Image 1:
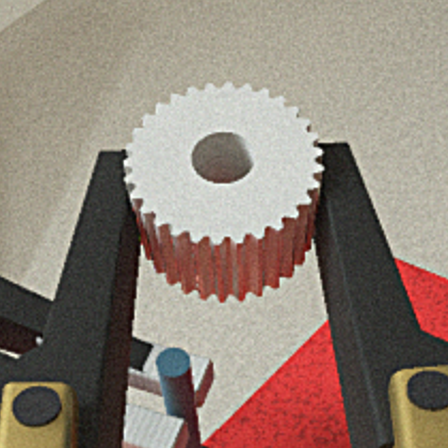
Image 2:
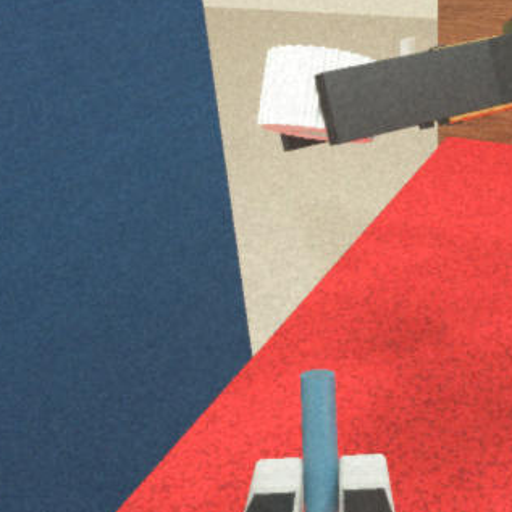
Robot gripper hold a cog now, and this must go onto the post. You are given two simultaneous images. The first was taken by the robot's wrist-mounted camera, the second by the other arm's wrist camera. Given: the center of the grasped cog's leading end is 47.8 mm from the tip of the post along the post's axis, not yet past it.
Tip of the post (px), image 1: [173, 361]
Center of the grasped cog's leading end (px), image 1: [226, 222]
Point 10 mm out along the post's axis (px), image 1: [168, 334]
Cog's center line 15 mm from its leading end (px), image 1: [223, 162]
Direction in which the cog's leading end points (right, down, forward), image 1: [-0.01, 0.59, 0.81]
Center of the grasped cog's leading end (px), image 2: [315, 133]
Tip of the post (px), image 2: [317, 374]
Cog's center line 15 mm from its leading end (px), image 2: [325, 66]
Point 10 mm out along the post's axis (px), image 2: [316, 322]
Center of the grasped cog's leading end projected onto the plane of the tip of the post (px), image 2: [323, 356]
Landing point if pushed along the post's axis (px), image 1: [233, 384]
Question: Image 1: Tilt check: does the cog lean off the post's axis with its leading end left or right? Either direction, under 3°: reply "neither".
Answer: neither
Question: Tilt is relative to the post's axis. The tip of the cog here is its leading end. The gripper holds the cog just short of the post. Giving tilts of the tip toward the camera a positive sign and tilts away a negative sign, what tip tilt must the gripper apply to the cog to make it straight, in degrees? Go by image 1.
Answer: +10°
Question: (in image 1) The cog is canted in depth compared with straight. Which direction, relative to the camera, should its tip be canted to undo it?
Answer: Toward the camera
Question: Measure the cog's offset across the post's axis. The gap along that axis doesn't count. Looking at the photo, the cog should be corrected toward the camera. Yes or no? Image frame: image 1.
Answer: No
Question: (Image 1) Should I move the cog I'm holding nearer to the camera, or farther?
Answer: I should move it farther.
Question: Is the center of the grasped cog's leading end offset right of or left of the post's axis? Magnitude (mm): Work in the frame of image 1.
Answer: Right, 11.3 mm
